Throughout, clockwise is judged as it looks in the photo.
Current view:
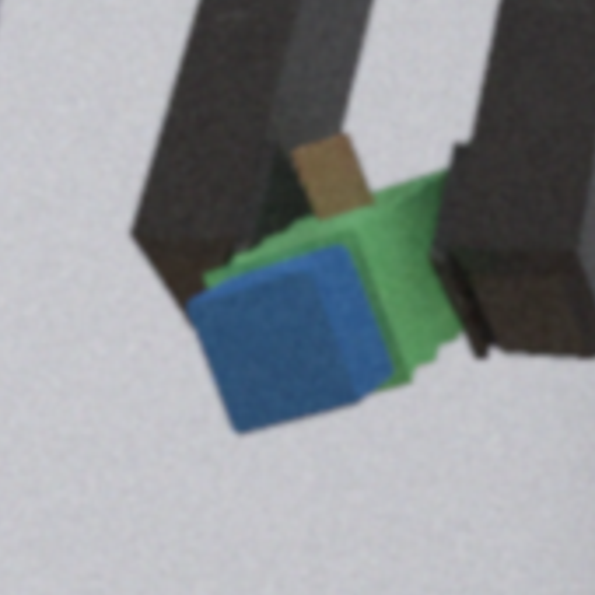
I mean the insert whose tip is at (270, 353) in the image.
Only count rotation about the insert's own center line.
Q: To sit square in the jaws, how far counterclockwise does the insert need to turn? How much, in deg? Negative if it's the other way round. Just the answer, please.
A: -19

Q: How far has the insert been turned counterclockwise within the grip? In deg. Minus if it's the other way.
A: 19

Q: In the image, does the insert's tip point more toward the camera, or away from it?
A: toward
